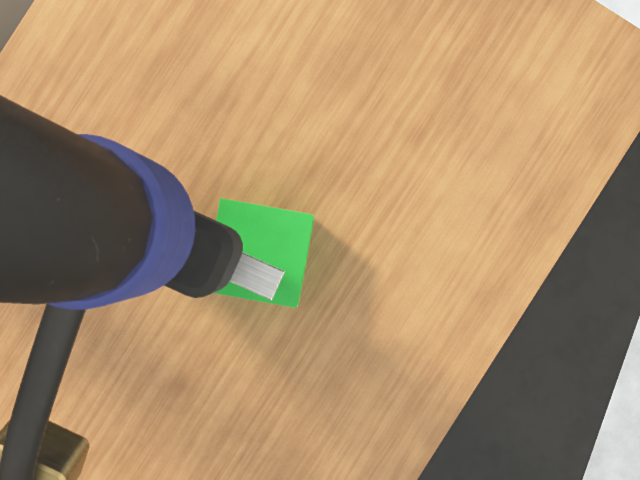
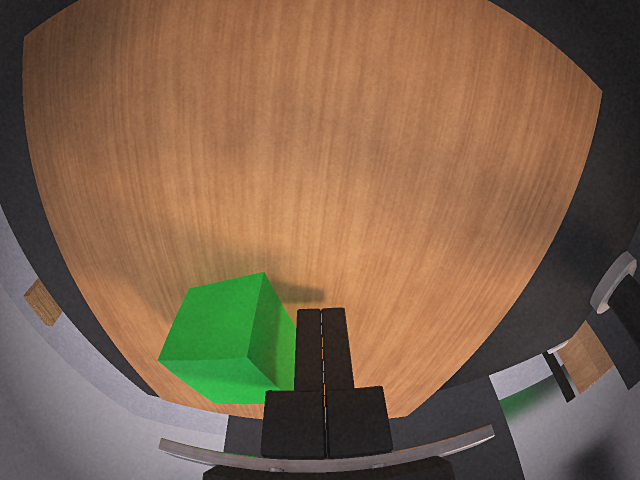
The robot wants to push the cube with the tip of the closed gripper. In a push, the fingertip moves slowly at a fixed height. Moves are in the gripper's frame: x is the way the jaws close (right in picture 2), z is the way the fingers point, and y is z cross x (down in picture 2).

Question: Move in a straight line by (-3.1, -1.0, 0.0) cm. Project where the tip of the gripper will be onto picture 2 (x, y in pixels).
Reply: (261, 302)

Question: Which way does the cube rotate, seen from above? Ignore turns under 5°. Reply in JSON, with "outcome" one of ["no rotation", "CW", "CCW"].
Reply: {"outcome": "CCW"}
